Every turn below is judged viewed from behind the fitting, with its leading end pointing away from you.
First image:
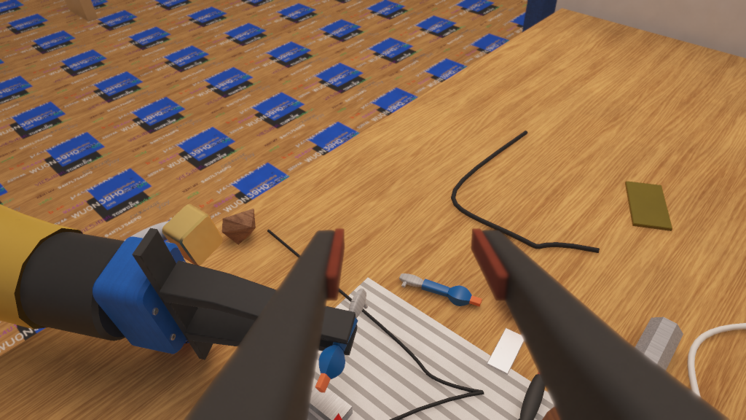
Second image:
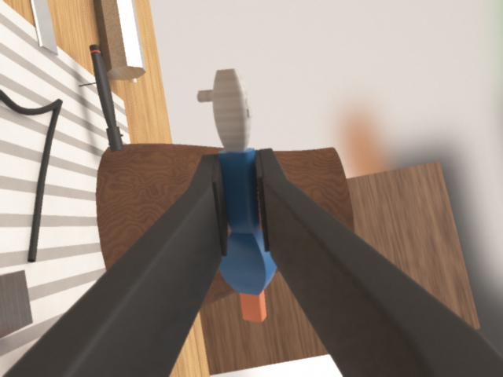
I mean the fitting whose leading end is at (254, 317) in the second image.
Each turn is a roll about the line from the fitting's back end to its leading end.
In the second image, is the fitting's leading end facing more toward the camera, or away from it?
away
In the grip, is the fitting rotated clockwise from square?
yes
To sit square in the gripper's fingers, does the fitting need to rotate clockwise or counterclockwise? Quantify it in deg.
25.3° counterclockwise
